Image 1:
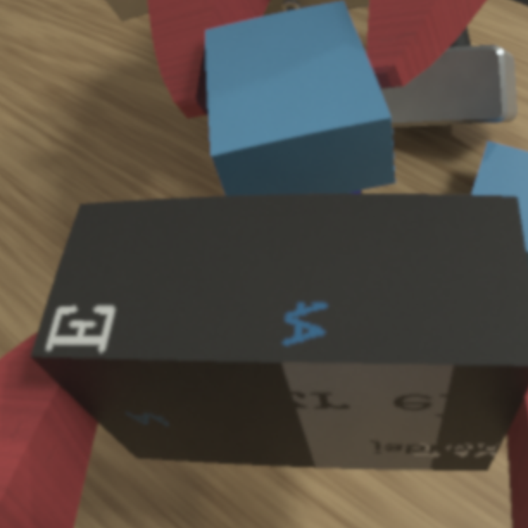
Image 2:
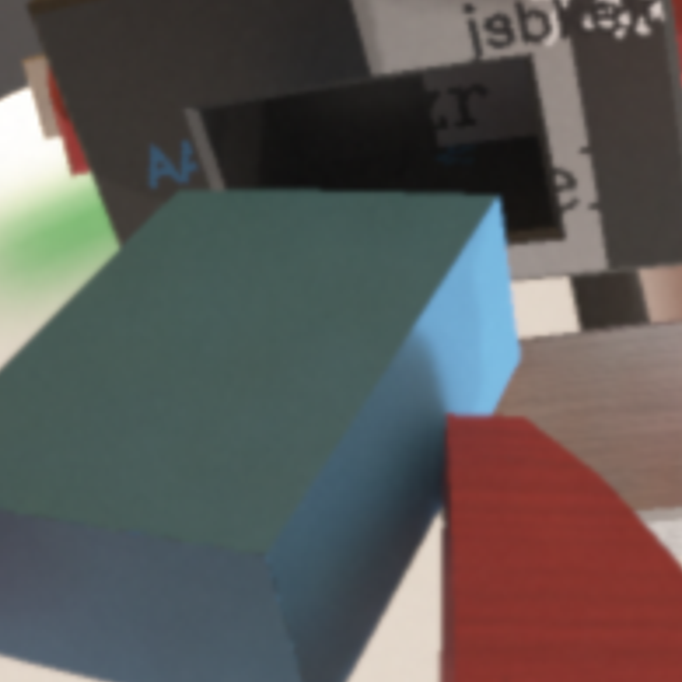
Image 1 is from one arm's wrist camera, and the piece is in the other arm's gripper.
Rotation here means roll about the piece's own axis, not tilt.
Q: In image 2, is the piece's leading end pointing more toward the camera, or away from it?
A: Away
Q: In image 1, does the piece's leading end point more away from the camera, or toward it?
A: Toward
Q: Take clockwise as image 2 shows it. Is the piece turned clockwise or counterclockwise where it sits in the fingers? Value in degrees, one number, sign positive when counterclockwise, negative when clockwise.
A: 12
